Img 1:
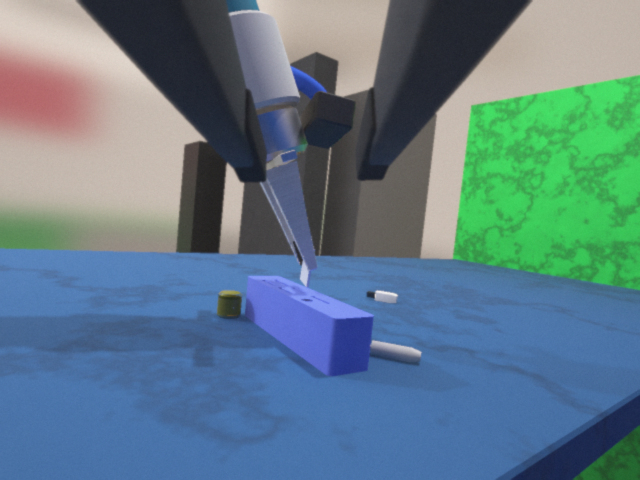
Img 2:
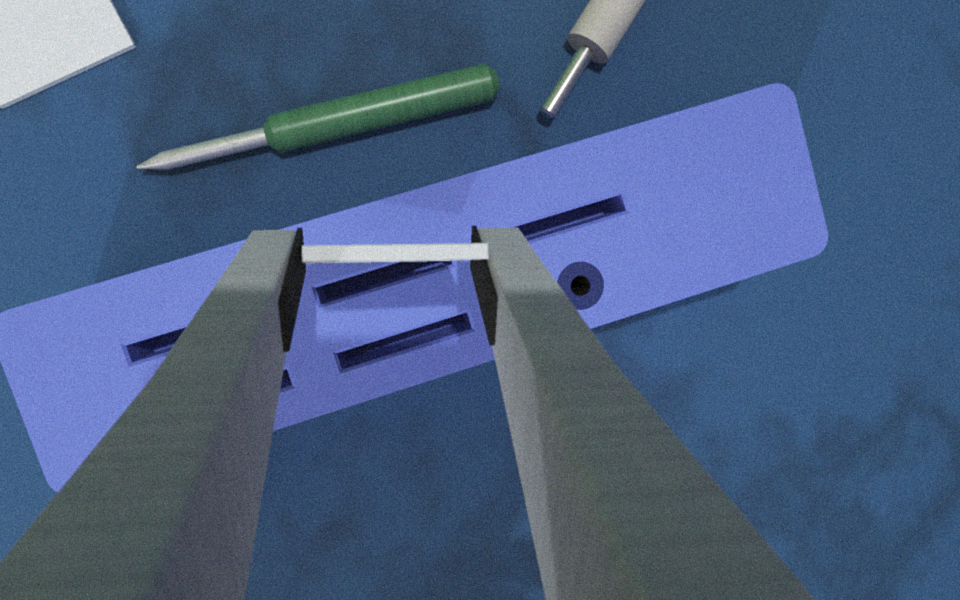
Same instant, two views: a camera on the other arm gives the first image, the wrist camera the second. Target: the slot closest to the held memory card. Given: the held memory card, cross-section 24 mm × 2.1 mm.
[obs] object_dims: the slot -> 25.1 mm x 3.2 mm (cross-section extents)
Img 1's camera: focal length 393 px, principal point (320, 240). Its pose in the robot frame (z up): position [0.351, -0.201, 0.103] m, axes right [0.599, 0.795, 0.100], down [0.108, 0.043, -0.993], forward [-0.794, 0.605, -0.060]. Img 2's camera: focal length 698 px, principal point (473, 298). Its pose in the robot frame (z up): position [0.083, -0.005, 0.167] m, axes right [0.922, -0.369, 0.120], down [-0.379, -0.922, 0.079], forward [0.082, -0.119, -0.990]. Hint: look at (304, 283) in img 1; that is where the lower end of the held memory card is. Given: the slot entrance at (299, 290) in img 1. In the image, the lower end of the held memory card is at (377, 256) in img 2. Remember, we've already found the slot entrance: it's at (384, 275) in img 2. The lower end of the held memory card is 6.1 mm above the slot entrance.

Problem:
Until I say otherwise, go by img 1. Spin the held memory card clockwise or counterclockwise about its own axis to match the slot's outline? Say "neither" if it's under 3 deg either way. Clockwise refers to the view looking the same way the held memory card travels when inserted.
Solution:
counterclockwise

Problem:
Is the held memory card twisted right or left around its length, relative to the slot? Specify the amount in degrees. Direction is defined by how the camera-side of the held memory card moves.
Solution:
16.0 deg left

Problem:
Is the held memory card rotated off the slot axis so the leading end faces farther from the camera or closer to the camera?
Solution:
farther

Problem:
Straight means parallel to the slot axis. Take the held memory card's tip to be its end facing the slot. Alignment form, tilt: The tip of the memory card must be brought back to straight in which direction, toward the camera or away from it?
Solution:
The tip must be brought back 5.0° toward the camera.

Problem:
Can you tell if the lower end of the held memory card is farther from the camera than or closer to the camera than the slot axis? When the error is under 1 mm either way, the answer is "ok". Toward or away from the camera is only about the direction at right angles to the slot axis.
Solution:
farther

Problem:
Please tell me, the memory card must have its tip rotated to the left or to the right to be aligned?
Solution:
To the right.
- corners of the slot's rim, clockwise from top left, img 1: (290, 287), (294, 287), (308, 293), (305, 293)
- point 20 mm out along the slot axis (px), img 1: (301, 267)
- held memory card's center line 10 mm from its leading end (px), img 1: (305, 271)
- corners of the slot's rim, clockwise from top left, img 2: (315, 287), (447, 247), (452, 264), (320, 304)
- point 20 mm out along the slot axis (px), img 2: (383, 281)
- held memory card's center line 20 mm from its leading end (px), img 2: (389, 253)
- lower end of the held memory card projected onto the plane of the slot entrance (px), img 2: (378, 255)
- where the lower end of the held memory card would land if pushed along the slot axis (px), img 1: (303, 290)

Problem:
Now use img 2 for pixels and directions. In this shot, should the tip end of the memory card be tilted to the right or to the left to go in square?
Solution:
It should be tilted to the right.
